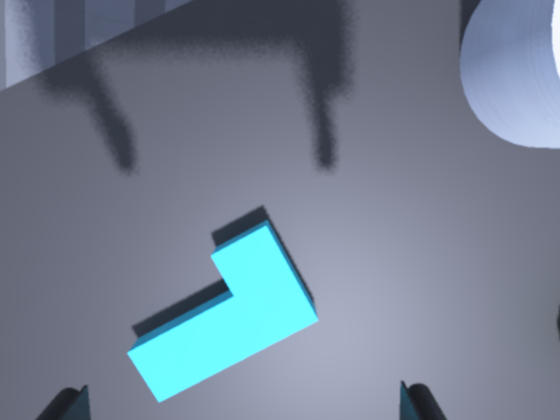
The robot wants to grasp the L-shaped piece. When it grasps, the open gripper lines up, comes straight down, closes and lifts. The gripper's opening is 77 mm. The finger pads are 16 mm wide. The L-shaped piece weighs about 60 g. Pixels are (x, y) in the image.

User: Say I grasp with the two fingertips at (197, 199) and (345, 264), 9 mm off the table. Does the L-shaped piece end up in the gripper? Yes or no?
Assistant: No
